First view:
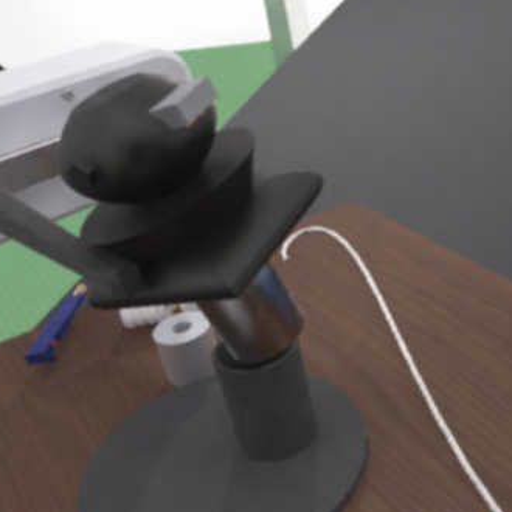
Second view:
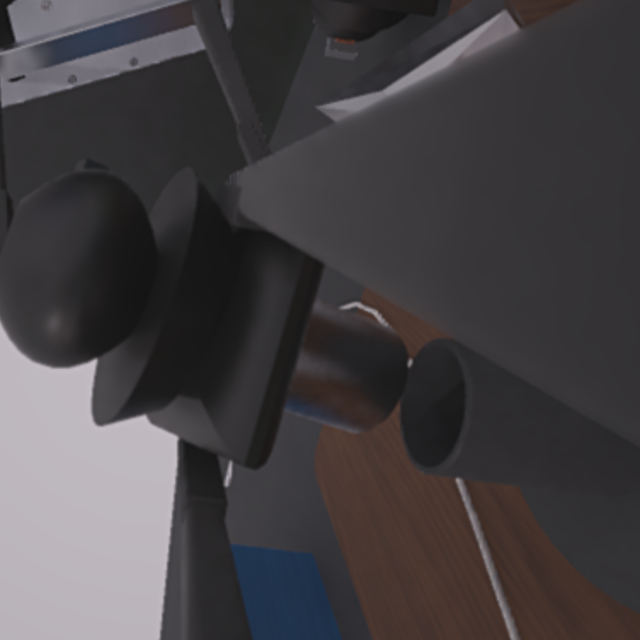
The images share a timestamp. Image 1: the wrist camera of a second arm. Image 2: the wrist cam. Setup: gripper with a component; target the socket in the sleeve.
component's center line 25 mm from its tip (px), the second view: (276, 346)
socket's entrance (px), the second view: (430, 405)

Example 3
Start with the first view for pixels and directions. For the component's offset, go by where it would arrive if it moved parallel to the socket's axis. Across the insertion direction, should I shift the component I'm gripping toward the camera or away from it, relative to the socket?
I should shift it away from the camera.

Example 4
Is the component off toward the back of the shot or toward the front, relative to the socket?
Toward the front
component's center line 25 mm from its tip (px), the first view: (228, 275)
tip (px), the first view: (269, 336)
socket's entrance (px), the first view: (254, 346)

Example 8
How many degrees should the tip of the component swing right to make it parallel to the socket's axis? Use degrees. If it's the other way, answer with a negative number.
-17

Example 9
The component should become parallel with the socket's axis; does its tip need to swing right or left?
left
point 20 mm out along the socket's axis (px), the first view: (240, 294)
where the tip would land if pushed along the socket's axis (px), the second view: (407, 385)
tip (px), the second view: (370, 380)
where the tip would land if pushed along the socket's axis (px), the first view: (275, 358)

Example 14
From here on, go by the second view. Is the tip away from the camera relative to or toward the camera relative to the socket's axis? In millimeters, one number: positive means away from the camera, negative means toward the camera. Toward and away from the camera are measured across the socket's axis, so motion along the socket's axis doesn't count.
+11.3

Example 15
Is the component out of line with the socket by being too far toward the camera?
No
